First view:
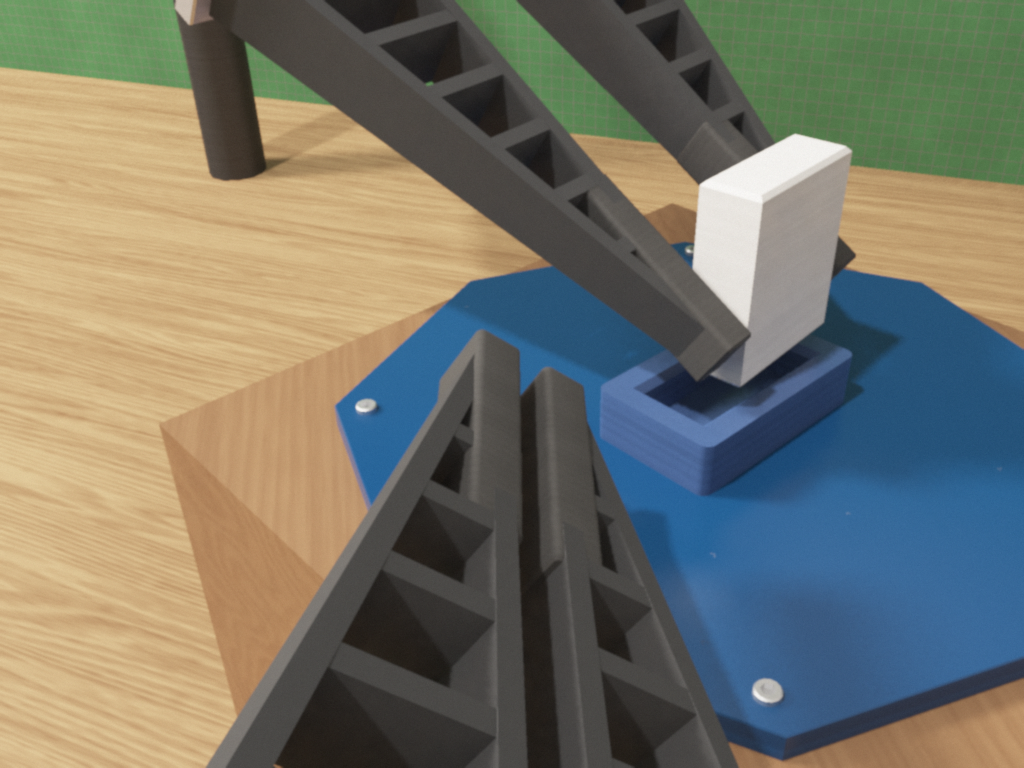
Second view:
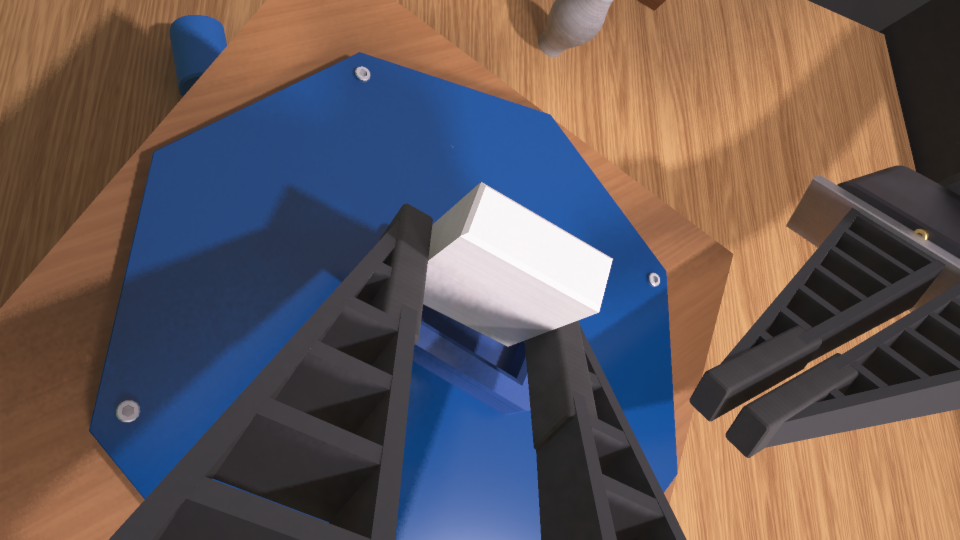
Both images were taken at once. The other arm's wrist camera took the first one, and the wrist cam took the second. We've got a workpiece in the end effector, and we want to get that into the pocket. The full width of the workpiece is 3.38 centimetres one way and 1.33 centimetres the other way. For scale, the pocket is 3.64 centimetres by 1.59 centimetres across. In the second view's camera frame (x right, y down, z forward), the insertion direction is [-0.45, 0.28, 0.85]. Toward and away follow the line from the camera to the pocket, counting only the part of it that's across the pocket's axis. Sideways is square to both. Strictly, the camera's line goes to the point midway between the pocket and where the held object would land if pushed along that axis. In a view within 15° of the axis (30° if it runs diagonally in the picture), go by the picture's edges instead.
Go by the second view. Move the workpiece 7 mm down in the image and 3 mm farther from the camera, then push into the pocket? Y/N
No. Roll the workpiece 5° clockwise, as seen from its back end. Then make that move, and slide it straight in.
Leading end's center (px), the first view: (755, 346)
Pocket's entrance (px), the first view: (729, 370)
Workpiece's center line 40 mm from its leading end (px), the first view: (778, 168)
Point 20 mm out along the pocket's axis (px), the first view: (738, 286)
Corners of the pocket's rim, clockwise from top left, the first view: (643, 388), (751, 326), (810, 353), (703, 420)
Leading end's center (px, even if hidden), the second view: (458, 296)
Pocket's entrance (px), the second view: (475, 317)
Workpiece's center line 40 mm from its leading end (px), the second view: (540, 248)
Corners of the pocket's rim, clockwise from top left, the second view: (430, 256), (540, 327), (519, 377), (403, 306)
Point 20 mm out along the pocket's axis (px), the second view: (512, 298)
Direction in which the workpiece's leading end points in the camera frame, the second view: [-0.45, 0.28, 0.85]
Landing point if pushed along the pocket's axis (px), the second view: (453, 299)
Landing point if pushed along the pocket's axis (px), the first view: (754, 359)
